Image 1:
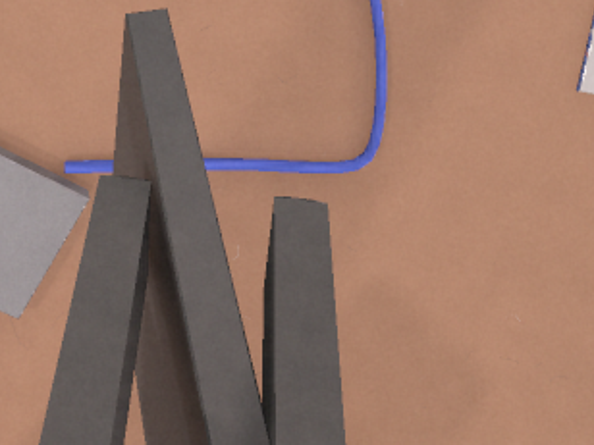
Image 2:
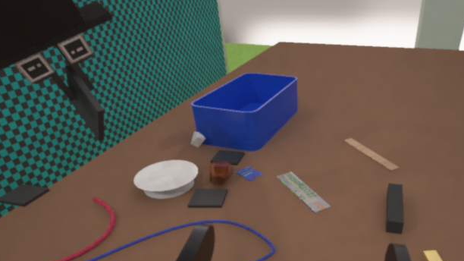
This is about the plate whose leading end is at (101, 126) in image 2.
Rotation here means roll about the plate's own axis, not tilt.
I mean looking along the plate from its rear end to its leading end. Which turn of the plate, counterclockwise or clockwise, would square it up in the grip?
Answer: clockwise
